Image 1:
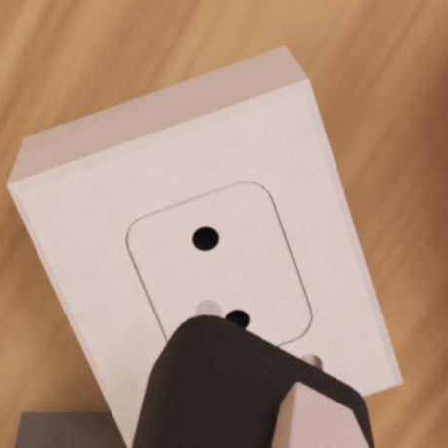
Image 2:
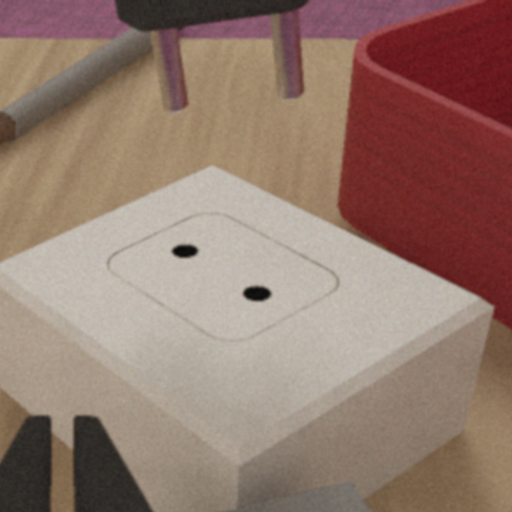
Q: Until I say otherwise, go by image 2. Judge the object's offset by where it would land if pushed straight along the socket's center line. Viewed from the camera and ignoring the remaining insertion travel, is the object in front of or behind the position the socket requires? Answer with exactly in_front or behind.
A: behind
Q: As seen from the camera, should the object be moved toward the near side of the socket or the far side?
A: near
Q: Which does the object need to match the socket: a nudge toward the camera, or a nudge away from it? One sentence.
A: It needs a nudge toward the camera.
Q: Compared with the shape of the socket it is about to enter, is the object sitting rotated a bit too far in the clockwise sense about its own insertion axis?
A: No
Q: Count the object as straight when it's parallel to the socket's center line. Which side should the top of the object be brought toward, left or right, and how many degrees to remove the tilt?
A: Right, 8°
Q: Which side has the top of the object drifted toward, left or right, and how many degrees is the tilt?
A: Left, 8°
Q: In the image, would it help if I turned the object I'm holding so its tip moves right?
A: No
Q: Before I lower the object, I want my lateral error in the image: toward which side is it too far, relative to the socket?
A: The right.
